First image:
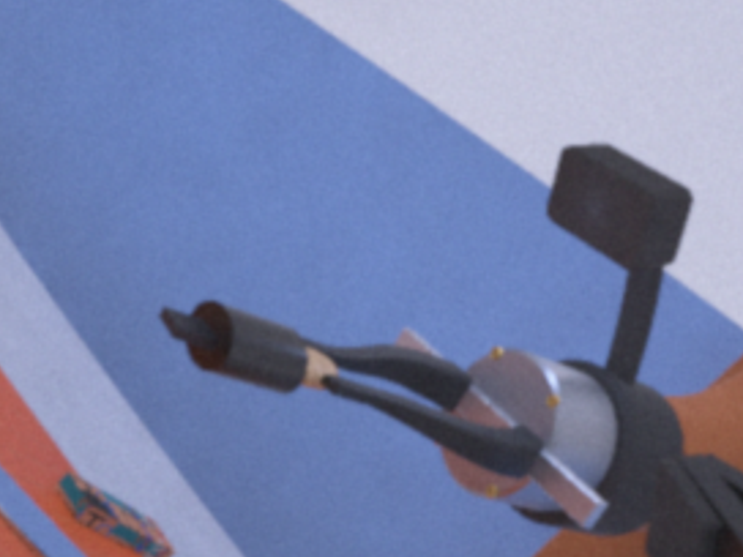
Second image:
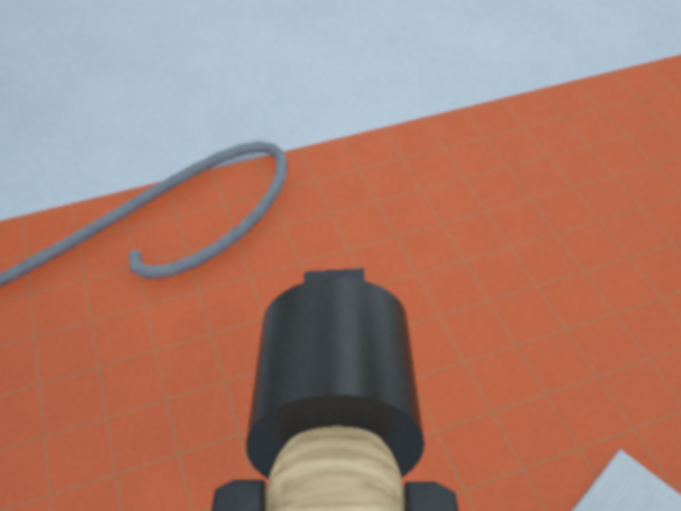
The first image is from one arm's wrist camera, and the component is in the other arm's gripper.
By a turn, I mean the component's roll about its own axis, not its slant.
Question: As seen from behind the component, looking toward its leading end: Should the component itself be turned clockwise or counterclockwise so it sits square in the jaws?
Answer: clockwise
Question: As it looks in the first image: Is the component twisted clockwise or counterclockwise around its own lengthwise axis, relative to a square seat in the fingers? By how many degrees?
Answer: 4 degrees clockwise
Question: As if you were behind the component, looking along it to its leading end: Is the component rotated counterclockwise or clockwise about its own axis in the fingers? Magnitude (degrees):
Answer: 4 degrees counterclockwise
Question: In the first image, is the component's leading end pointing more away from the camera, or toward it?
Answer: toward
